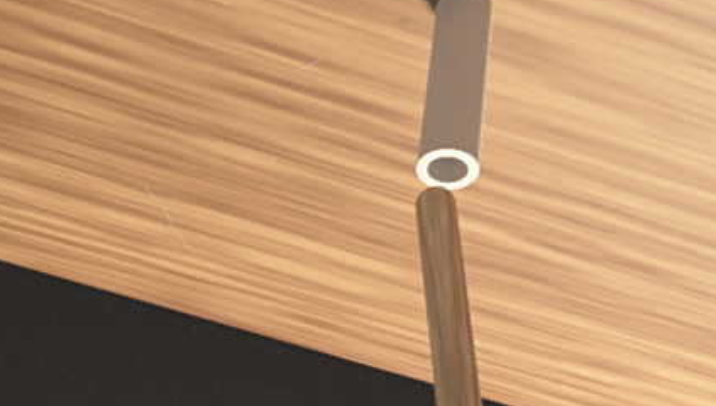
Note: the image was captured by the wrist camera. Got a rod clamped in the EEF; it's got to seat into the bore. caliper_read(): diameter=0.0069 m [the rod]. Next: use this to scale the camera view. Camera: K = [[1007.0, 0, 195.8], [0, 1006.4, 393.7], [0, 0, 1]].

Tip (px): (433, 189)
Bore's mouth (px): (447, 169)
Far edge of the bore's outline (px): (445, 183)
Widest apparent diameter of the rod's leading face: 19 px
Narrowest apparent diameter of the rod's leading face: 10 px
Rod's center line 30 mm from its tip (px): (451, 343)
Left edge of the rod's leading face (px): (424, 190)
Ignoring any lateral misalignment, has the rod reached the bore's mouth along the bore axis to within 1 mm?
No
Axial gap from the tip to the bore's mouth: 13.5 mm
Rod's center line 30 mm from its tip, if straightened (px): (417, 337)
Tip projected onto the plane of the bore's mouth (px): (440, 130)
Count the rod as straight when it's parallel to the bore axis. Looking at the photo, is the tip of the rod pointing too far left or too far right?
It's pointing too far left.
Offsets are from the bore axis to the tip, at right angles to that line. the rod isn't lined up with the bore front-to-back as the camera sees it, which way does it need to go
back, away from the camera
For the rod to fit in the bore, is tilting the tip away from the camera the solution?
Yes
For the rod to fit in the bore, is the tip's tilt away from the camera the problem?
No
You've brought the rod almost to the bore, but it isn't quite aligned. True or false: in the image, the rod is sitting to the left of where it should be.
True
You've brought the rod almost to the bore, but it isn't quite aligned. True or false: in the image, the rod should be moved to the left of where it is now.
False
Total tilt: 11°
